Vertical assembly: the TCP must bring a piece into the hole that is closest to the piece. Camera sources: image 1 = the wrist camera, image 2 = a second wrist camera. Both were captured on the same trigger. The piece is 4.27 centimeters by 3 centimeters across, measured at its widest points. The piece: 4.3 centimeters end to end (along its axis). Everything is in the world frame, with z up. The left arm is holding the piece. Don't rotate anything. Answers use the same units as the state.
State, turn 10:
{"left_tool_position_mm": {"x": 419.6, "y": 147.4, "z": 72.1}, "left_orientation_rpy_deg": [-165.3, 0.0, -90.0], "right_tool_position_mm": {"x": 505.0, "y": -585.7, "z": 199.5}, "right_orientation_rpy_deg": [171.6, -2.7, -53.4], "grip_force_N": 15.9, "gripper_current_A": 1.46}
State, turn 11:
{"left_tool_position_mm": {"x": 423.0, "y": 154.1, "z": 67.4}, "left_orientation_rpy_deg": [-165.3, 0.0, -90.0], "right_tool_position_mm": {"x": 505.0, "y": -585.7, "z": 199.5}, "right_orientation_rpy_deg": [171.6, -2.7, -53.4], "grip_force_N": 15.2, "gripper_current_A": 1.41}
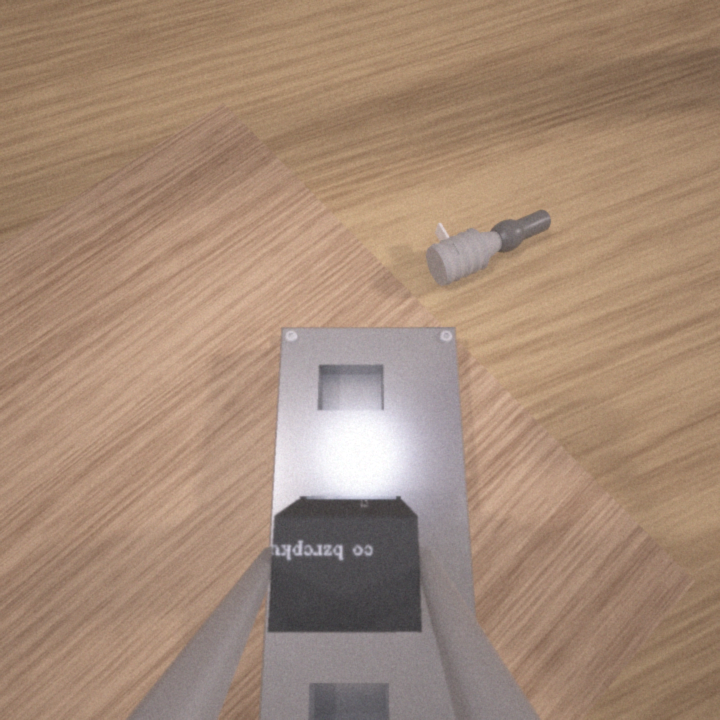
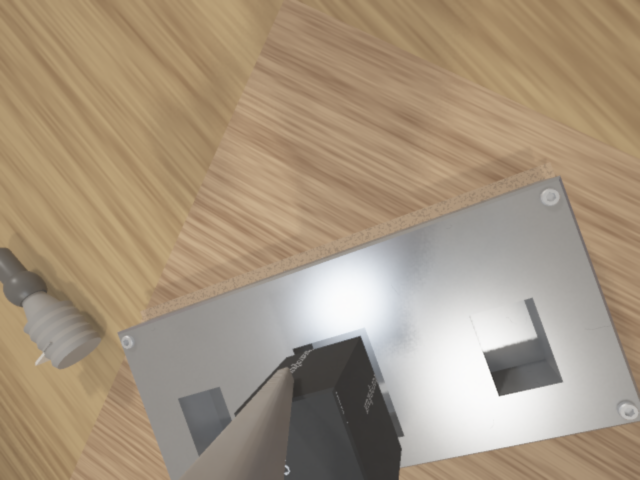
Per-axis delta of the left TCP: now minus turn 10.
{"x": 3.4, "y": 6.7, "z": -4.7}
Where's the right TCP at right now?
{"x": 505.0, "y": -585.7, "z": 199.5}
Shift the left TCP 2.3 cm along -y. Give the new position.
{"x": 423.0, "y": 131.1, "z": 67.4}
